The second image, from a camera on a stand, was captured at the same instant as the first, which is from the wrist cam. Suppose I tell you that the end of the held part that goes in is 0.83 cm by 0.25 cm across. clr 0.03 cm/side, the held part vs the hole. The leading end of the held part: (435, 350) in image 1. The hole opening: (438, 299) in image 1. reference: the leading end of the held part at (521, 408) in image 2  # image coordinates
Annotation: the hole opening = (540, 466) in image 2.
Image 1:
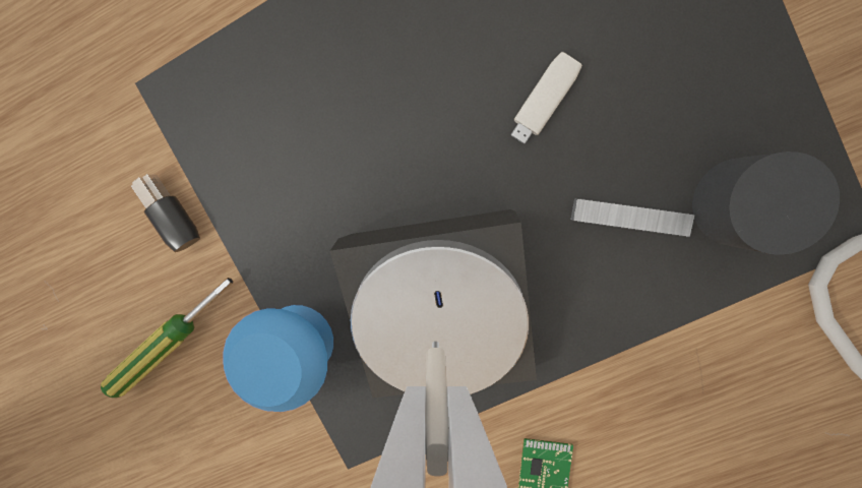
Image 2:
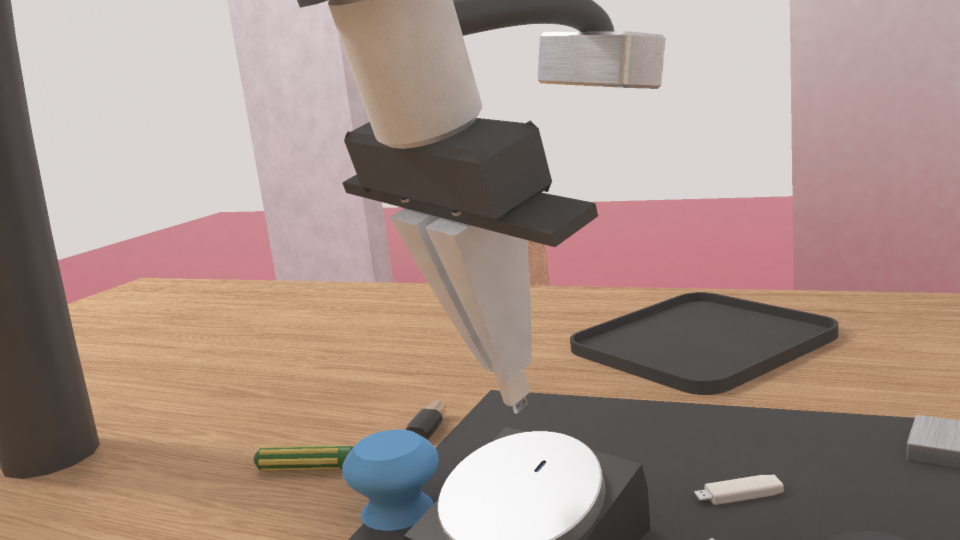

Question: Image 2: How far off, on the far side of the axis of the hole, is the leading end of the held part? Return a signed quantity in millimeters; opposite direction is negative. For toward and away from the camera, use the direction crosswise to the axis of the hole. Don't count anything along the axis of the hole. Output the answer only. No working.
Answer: 0.2

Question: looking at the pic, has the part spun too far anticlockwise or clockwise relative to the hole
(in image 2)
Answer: clockwise
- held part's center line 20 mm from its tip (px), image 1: (436, 391)
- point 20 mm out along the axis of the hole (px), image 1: (437, 325)
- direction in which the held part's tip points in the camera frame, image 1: [0.00, -0.40, 0.92]
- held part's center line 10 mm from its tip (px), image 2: (515, 391)
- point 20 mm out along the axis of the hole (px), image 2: (529, 434)
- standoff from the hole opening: 35.6 mm
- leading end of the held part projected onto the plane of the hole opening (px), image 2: (539, 466)
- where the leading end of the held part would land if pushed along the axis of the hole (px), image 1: (438, 299)
